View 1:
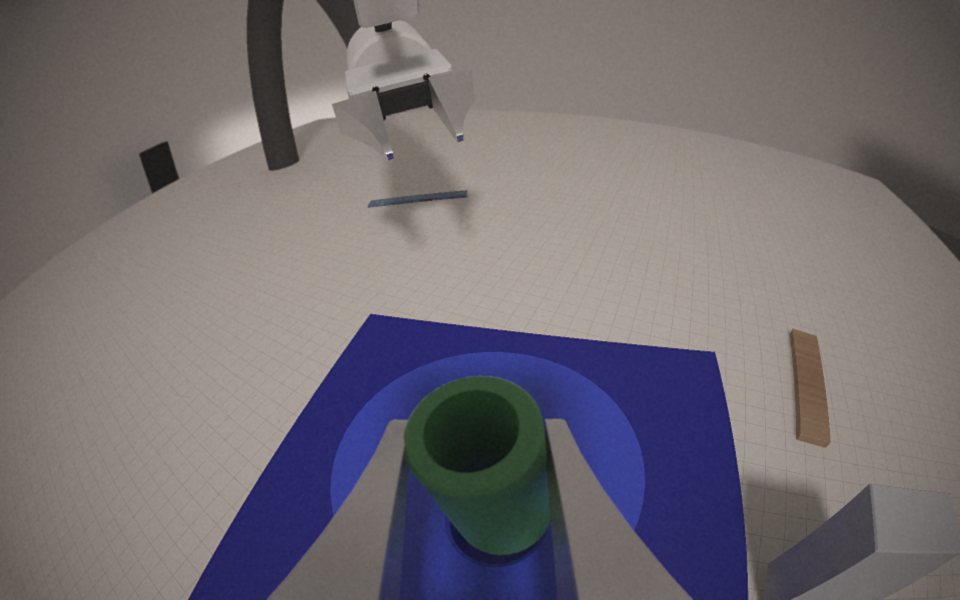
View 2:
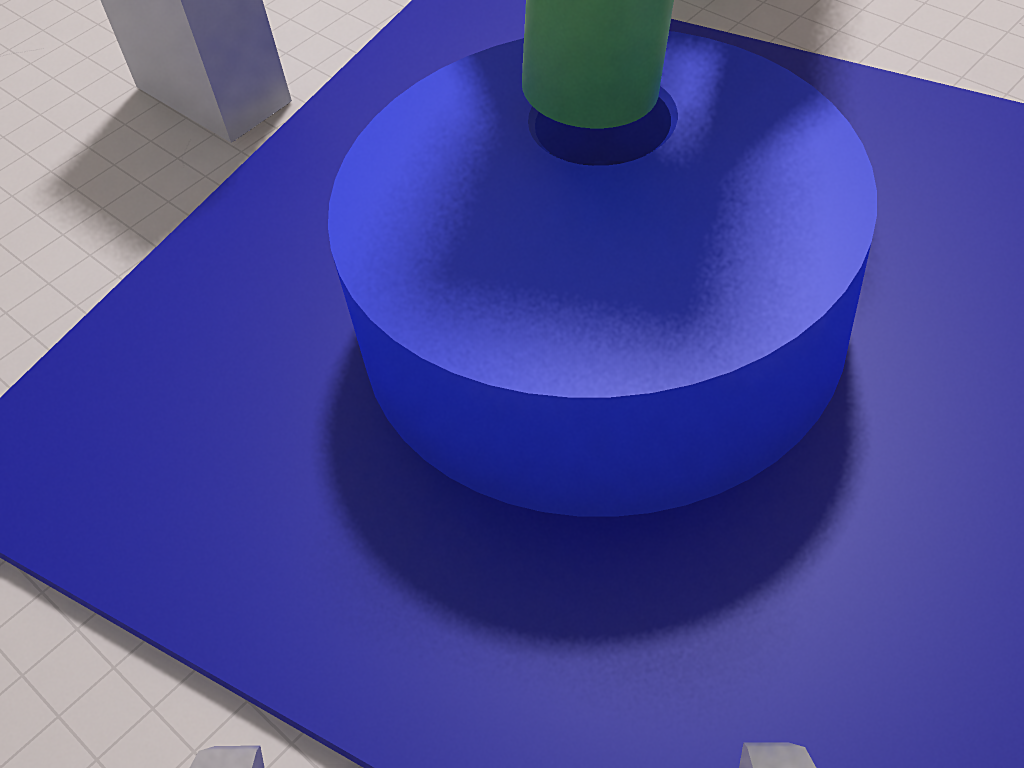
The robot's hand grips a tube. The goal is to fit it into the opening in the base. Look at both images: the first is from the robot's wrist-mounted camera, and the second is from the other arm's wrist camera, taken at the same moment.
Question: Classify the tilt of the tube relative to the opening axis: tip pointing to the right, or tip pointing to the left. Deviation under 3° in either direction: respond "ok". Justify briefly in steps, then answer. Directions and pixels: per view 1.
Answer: Tip at [503, 509]
30 mm back along its center line: [484, 464]
If it were straight, that would be at [499, 457]
The difference has a component of 15.6 px to the left
At about 4.5 px/mm, that's 15.6 / 4.5 = 3.5 mm
Its back end leans asin(3.5 / 30) = 7° that way, so its tip points to the right
Answer: Right
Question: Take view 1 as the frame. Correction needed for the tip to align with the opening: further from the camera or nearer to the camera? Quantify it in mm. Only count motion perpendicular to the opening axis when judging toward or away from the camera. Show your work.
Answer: View 1: tip at [503, 509], opening at [496, 519]
View 2: tip at [590, 86], opening at [602, 116]
Let g be the gap along the axis, d the offset away from view 1's camera, and s the offset to the right in view 1
s ≈ 2.3 mm
In view 1 it looks 2.9 mm out along the axis: 0.37 g + 0.93 d - 0.02 s = 2.9
In view 2 it looks 6.1 mm out along the axis: 0.79 g - 0.6 d + 0.11 s = 6.1
Solving: g = 7.5 mm, d = 0.2 mm
Answer: 0.2 mm nearer
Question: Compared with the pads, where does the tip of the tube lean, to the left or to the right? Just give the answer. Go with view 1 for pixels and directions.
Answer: Right
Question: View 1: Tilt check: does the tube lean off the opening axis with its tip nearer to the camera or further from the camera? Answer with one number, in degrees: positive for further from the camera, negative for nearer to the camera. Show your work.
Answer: If it were straight, the tube would be seen about 23° from end-on
It's seen about 21° from end-on
Its back end leans 23 - 21 = 2° nearer to the camera, so its tip points further from the camera
Answer: 2
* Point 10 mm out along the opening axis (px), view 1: [494, 506]
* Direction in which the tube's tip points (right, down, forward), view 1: [0.18, 0.76, 0.63]
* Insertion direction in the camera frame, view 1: [0.07, 0.80, 0.59]
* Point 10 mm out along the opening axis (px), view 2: [601, 75]
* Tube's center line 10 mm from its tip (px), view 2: [594, 42]
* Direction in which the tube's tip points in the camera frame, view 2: [-0.04, 0.64, 0.76]
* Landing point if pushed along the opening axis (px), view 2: [591, 116]
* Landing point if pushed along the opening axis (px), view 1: [503, 518]
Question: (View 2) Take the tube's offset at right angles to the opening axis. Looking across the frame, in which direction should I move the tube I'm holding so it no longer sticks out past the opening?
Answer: To the right.
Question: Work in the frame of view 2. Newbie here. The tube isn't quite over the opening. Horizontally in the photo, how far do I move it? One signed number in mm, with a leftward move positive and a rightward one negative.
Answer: -2.3 mm
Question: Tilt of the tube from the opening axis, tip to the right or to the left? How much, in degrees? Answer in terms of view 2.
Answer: 7° left
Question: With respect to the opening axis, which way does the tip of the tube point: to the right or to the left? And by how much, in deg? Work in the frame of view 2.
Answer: 7° left
